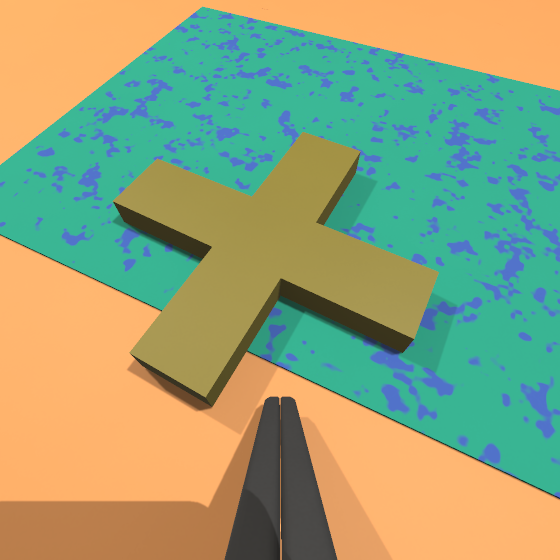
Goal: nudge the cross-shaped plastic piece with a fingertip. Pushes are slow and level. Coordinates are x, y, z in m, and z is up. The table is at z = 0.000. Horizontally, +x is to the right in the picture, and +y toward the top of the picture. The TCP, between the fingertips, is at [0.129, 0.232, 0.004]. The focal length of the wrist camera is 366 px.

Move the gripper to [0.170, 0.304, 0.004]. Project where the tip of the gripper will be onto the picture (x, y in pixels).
[383, 217]

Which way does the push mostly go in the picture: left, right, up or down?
up

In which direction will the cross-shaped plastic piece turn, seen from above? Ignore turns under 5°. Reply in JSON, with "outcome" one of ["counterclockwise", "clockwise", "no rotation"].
{"outcome": "counterclockwise"}
